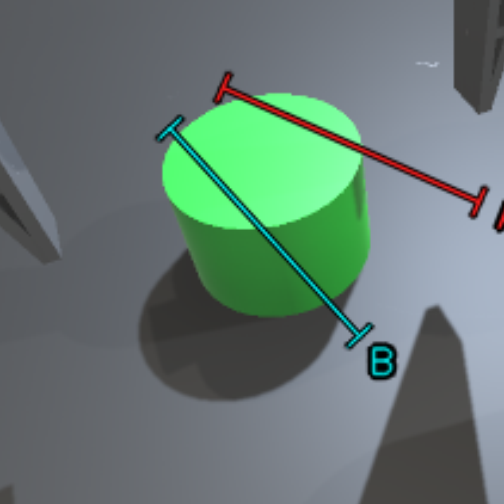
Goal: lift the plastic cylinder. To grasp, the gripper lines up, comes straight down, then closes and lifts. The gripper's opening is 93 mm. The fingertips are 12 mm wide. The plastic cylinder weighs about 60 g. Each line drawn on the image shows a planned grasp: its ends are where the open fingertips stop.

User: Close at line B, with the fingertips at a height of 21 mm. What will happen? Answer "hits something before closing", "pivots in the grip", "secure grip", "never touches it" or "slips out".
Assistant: secure grip
